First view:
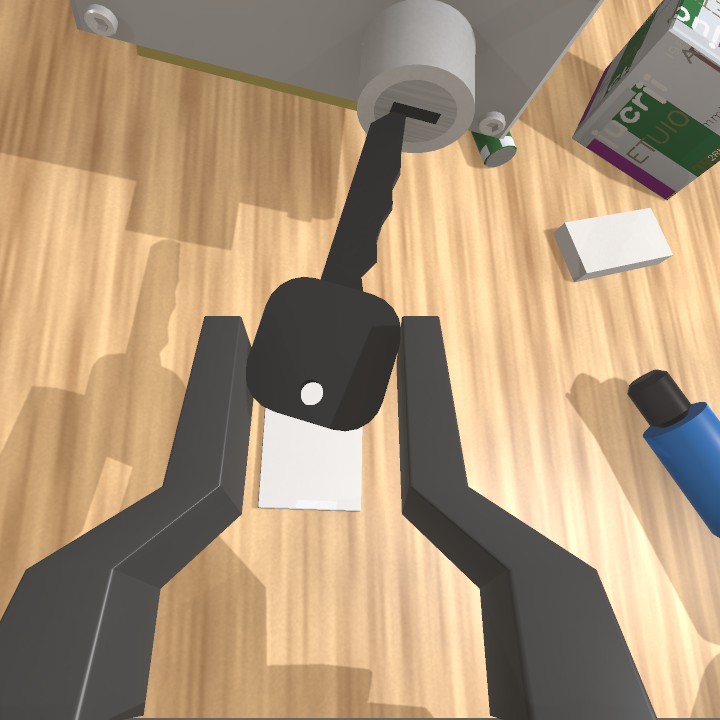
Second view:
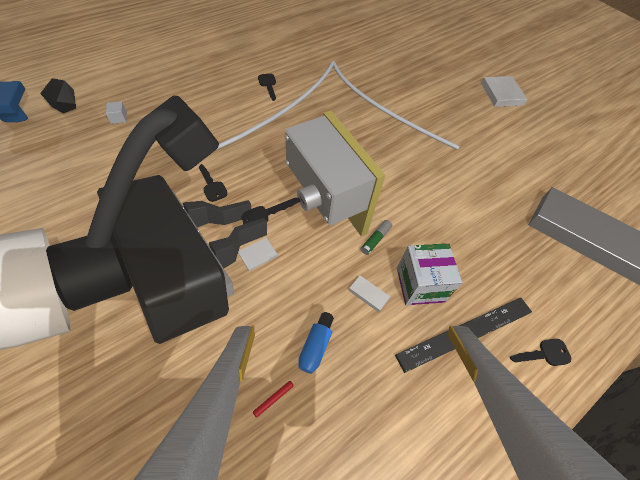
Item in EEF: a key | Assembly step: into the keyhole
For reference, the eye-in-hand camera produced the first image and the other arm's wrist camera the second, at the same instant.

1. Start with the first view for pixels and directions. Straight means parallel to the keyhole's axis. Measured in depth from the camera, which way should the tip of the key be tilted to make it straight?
Away from the camera
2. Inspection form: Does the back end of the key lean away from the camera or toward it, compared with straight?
The back end leans 10.4° away from the camera.
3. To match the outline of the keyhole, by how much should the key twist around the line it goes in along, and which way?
Clockwise, 15.0°.
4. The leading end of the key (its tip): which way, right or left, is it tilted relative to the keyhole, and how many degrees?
Right, 13.1°
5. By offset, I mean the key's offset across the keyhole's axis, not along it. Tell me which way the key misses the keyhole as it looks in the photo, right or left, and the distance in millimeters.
Left, 2.8 millimeters
